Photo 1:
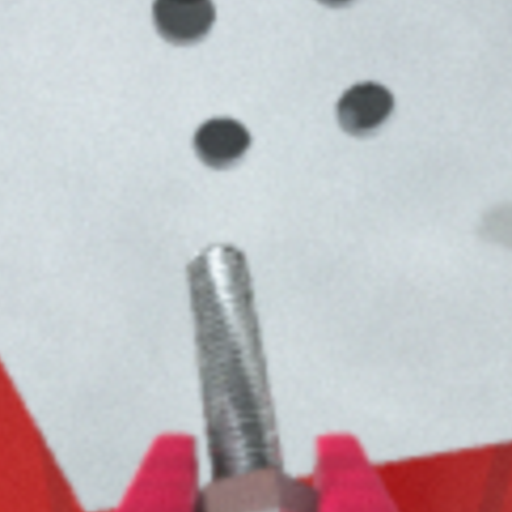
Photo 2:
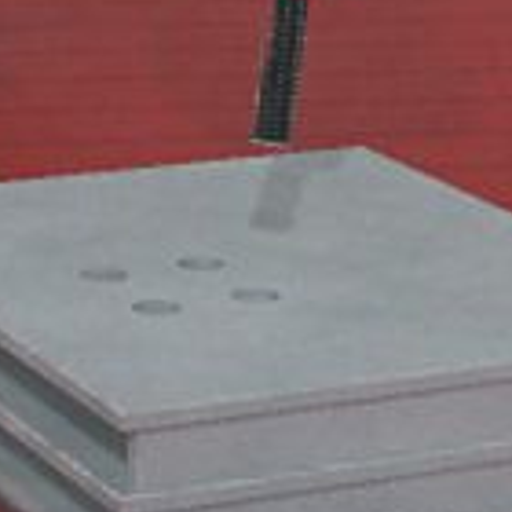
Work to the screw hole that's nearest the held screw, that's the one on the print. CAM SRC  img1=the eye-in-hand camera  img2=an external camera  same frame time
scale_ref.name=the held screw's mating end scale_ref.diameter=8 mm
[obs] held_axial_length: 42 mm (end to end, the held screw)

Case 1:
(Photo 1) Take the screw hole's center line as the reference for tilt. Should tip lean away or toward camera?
away
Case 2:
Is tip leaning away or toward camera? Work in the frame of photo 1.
toward
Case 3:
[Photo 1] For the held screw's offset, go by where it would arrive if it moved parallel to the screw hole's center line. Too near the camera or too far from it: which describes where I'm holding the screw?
Too far from it.
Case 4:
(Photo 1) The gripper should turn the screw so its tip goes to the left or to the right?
So the tip goes to the right.
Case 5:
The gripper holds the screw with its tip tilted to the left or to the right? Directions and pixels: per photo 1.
The tip is tilted to the left.
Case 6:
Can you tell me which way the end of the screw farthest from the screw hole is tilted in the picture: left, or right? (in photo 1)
Right
